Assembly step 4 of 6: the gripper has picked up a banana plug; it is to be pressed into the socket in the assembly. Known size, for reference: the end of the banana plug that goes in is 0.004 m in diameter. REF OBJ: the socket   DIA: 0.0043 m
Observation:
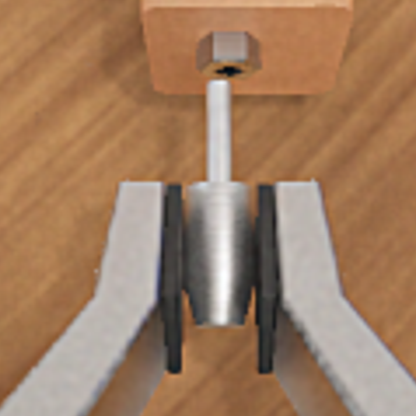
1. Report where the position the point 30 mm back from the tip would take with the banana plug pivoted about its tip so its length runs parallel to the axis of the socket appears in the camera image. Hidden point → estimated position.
(219, 267)
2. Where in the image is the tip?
(219, 81)
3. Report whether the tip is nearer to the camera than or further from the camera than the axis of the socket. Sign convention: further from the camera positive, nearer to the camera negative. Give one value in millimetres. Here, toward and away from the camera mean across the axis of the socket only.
-1.9
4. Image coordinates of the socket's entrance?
(228, 71)
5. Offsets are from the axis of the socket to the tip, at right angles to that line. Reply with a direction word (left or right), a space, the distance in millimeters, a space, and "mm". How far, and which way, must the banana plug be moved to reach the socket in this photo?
right 1.5 mm
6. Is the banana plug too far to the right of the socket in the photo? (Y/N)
N
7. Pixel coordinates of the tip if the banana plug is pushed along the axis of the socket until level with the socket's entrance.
(219, 67)
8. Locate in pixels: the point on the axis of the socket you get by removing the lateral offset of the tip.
(229, 85)
